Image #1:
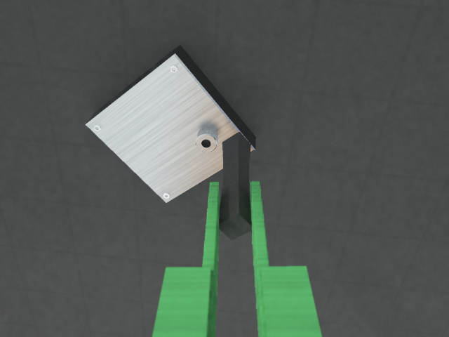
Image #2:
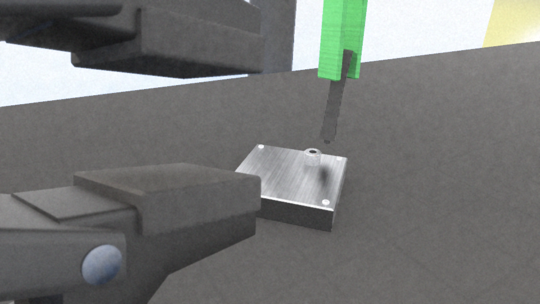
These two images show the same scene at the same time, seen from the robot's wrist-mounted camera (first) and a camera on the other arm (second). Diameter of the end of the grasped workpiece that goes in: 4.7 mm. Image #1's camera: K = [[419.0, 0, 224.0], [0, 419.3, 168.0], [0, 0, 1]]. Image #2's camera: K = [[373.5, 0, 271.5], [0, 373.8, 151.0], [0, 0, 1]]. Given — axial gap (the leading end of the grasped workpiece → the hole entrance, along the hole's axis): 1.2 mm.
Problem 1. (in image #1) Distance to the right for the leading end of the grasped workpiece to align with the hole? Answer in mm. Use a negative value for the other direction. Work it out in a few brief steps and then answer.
Tip at (236, 139), hole at (206, 143)
Gap along the axis ≈ 1.2 mm
Pushed straight in, it lands at (236, 138)
Its miss has a component of 29.3 px to the right
Scale that way ≈ 1.82 px/mm
Offset = 29.3 / 1.82 = 16.1 mm
Final answer: -16.1
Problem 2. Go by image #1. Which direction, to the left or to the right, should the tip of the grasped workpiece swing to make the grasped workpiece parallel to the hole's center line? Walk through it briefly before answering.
Tip at (236, 139)
50 mm back along its center line: (235, 200)
If it were straight, that would be at (230, 195)
The difference has a component of 6.1 px to the right
At about 2.24 px/mm, that's 6.1 / 2.24 = 2.7 mm
Its back end leans asin(2.7 / 50) = 3° that way, so its tip points to the left
Final answer: Right
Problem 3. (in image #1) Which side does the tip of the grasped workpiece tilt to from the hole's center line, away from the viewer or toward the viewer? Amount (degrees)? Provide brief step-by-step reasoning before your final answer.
Tip at (236, 139)
50 mm back along its center line: (235, 200)
If it were straight, that would be at (230, 195)
The difference has a component of 5.0 px away from the viewer
At about 1.78 px/mm, that's 5.0 / 1.78 = 2.8 mm
Its back end leans asin(2.8 / 50) = 3° that way, so its tip points toward the viewer
Final answer: Toward, 3°
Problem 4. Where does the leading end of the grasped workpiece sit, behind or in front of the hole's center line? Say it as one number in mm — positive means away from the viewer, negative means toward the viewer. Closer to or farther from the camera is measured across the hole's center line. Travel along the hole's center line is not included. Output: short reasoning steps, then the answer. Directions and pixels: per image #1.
Image #1: tip at (236, 139), hole at (206, 143)
Image #2: tip at (326, 142), hole at (312, 151)
Let g be the gap along the axis, d the offset away from image #1's camera, and s the offset to the right in image #1
s ≈ 16.0 mm
In image #1 it looks -6.1 mm out along the axis: 0.52 g + 0.85 d - 0.06 s = -6.1
In image #2 it looks 7.4 mm out along the axis: 0.9 g - 0.36 d + 0.24 s = 7.4
Solving: g = 1.2 mm, d = -6.8 mm
Final answer: -6.8
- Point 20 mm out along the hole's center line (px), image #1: (201, 163)
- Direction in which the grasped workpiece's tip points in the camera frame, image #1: [0.03, -0.61, 0.79]
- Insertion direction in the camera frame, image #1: [0.08, -0.56, 0.83]
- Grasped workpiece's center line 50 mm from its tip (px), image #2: (339, 75)
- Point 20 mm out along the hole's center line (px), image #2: (315, 125)
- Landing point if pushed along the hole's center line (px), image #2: (326, 144)
